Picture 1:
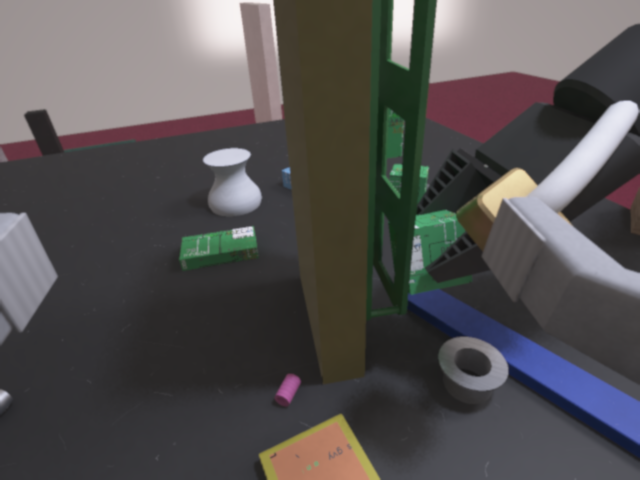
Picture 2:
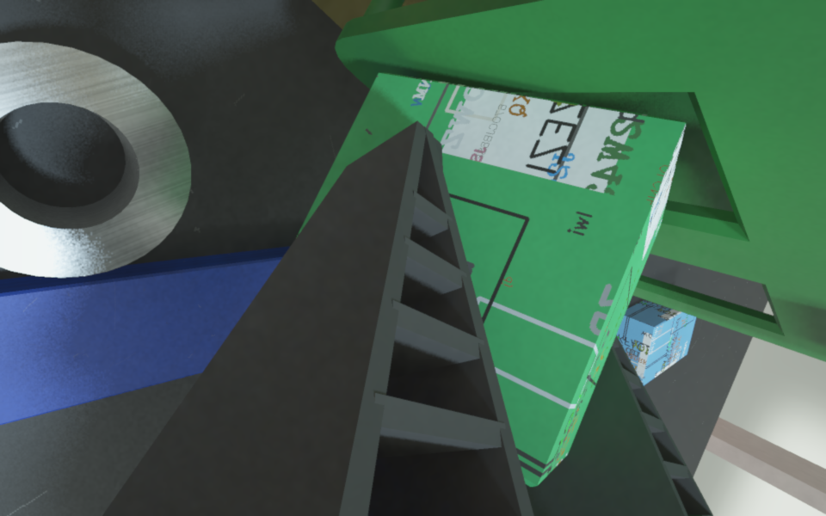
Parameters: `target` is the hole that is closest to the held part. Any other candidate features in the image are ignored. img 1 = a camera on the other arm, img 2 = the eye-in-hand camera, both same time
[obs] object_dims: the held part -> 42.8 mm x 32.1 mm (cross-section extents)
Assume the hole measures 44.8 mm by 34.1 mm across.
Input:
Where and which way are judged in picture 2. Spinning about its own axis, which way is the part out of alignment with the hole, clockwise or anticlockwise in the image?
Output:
It's out clockwise.
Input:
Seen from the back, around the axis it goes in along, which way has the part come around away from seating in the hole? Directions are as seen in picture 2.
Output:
Clockwise
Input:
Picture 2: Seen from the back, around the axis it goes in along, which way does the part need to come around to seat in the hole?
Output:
Counterclockwise
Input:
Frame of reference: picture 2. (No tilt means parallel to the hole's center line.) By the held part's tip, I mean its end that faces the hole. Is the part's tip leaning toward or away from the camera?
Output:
It's leaning away from the camera.
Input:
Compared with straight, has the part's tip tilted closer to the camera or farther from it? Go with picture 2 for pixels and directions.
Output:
Farther from the camera.
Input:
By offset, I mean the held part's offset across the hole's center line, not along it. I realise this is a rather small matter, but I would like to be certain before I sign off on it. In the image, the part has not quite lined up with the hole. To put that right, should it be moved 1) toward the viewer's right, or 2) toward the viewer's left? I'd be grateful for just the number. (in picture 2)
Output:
1
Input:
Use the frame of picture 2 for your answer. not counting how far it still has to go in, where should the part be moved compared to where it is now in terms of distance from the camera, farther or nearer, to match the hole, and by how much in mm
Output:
farther, 3.8 mm
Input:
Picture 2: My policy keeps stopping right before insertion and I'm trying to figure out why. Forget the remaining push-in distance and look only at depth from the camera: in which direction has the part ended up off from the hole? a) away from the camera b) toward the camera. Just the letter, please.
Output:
b
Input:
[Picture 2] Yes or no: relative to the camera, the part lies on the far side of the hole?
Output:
No
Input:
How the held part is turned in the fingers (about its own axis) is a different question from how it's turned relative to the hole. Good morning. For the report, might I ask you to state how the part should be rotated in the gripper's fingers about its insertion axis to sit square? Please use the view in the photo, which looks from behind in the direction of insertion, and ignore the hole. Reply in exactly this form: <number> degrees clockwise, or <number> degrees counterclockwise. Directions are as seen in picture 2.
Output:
19 degrees counterclockwise
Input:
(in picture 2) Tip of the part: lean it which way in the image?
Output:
Right
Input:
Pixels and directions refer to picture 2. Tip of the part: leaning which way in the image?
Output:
Left
